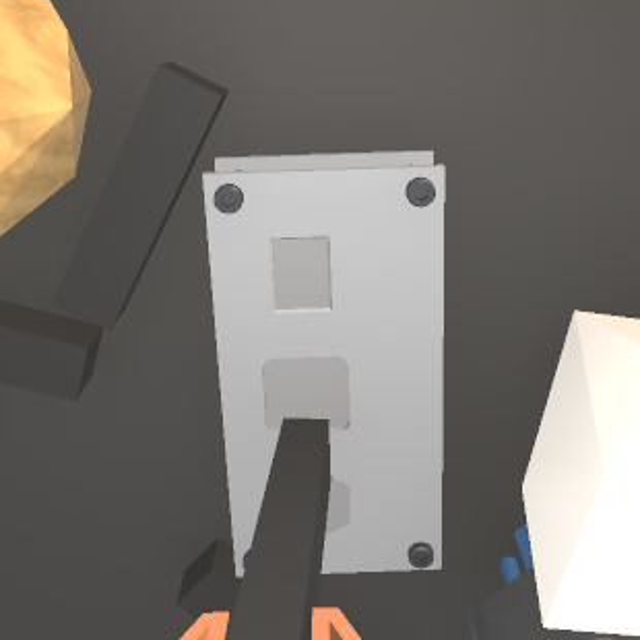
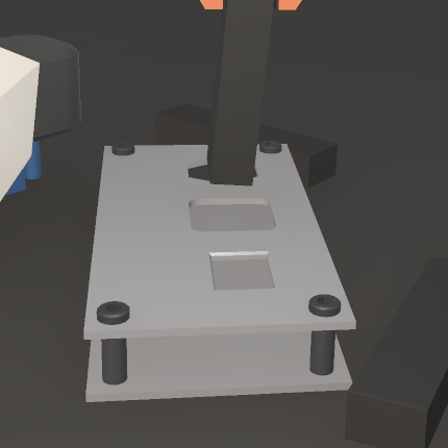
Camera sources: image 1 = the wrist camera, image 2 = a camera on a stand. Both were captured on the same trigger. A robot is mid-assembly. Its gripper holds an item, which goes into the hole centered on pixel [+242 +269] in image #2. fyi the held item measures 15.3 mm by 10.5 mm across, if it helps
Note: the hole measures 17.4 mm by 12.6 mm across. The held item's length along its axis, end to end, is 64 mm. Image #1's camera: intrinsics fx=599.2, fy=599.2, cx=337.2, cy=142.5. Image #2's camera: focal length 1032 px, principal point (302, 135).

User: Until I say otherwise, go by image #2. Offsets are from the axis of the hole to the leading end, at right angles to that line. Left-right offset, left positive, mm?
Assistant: 4 mm
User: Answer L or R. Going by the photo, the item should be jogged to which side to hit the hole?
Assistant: R
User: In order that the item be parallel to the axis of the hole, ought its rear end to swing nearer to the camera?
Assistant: no
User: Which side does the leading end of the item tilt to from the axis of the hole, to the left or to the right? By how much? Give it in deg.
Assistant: 5 degrees left
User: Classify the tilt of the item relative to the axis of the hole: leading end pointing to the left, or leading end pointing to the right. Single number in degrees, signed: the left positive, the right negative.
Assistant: 5
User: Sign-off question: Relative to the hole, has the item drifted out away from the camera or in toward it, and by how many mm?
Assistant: Out away from the camera, 39 mm
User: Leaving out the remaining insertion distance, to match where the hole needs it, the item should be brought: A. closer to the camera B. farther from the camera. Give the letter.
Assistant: A
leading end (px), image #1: (307, 449)
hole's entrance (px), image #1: (300, 275)
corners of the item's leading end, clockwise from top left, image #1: (283, 418), (328, 418), (331, 479), (286, 478)
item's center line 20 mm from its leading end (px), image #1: (295, 514)
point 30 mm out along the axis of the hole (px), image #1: (293, 347)
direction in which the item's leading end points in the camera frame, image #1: [0.06, -0.14, 0.99]
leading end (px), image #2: (229, 171)
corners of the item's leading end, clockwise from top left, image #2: (206, 158), (247, 160), (252, 186), (210, 184)
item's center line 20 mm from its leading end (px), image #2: (236, 98)
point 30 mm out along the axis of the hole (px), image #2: (245, 140)
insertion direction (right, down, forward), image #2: [-0.04, 0.95, 0.32]
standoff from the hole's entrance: 8 mm
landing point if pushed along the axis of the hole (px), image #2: (228, 201)
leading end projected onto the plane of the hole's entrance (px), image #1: (308, 425)
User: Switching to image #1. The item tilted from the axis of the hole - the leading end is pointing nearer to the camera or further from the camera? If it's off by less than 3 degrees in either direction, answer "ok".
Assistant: further
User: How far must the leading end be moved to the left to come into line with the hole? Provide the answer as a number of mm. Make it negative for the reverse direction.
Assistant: 4
